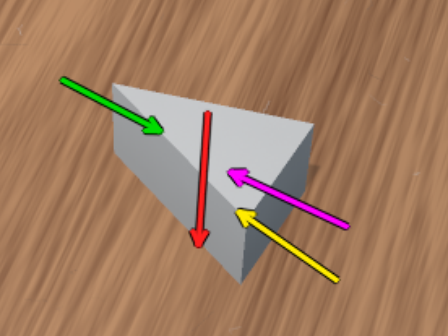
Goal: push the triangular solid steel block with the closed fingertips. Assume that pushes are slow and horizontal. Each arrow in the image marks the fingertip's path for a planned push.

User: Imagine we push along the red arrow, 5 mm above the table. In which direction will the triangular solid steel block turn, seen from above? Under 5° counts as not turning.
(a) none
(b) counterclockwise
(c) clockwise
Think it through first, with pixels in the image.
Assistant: The push goes from (207, 113) to (198, 244).
In the image, it goes mostly down.
The center of mass is at (221, 175). Projected to the push's height, it's at (219, 199).
The push's line passes left of the center of mass.
Pushing down, left of the center of mass, turns it counterclockwise.
Answer: b
